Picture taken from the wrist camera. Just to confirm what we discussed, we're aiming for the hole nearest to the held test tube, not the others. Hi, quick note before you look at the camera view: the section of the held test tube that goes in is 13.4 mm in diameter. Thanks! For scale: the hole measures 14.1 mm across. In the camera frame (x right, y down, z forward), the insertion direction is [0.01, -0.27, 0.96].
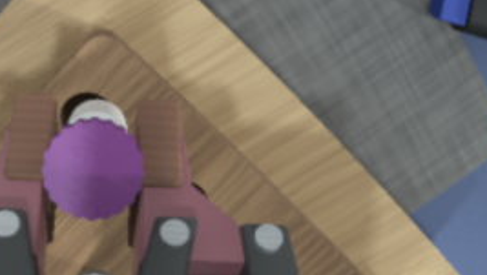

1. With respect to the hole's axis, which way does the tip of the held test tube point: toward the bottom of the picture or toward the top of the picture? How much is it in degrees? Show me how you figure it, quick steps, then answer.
Tip at (97, 127)
50 mm back along its center line: (93, 168)
If it were straight, that would be at (92, 185)
The difference has a component of 16.6 px toward the top of the picture
At about 5.78 px/mm, that's 16.6 / 5.78 = 2.9 mm
Its back end leans asin(2.9 / 50) = 3° that way, so its tip points toward the bottom of the picture
Answer: down, 3 degrees
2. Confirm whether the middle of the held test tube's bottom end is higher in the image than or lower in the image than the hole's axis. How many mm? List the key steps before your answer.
Tip at (97, 127), hole at (87, 119)
Gap along the axis ≈ 11.5 mm
Pushed straight in, it lands at (98, 118)
Its miss has a component of 1.1 px toward the top of the picture
Scale that way ≈ 3.94 px/mm
Offset = 1.1 / 3.94 = 0.3 mm
Answer: higher, 0.3 mm
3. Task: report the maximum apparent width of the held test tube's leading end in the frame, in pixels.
52 px
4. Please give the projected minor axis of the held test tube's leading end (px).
51 px
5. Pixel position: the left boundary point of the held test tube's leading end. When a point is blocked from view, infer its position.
(71, 127)
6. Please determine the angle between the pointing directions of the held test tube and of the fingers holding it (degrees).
47 degrees
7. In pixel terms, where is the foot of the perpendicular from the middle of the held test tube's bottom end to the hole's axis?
(85, 128)
